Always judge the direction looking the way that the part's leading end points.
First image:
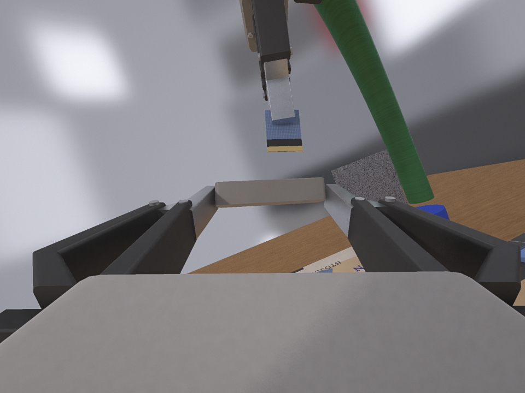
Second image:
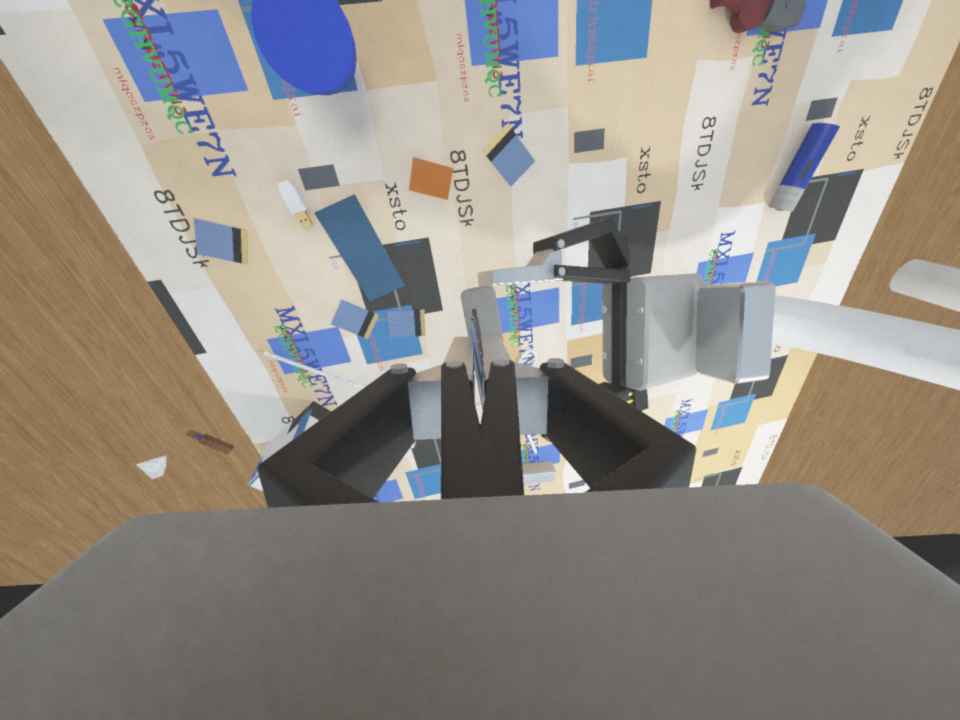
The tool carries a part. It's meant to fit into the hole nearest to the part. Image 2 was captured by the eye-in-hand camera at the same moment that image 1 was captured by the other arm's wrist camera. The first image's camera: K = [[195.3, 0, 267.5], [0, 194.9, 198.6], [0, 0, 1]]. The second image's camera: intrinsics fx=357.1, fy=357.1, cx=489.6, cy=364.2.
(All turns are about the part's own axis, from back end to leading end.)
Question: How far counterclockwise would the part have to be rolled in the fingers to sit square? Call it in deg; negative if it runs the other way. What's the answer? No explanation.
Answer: -8.3
